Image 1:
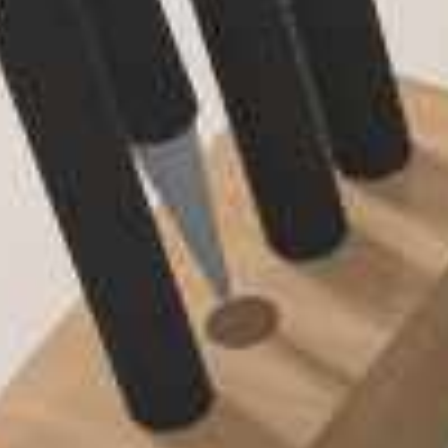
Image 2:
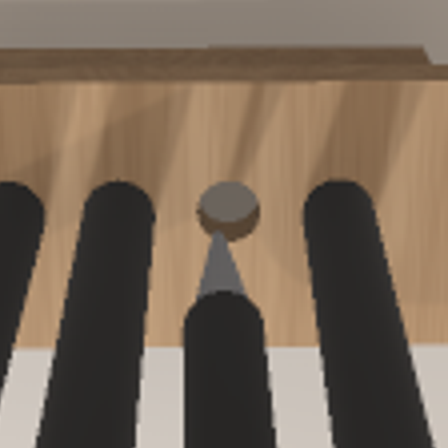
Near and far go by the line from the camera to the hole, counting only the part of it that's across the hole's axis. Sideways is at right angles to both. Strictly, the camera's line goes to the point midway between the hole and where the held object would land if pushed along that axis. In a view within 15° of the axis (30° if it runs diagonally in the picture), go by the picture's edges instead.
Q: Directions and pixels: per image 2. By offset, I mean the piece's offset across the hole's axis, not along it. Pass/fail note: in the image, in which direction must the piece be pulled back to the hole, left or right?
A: Right
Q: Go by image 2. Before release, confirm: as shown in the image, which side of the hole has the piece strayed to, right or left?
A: Left
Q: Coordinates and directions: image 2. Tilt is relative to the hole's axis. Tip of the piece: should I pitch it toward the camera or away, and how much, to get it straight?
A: Away, 2°
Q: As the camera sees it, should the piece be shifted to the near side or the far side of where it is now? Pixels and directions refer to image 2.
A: the near side
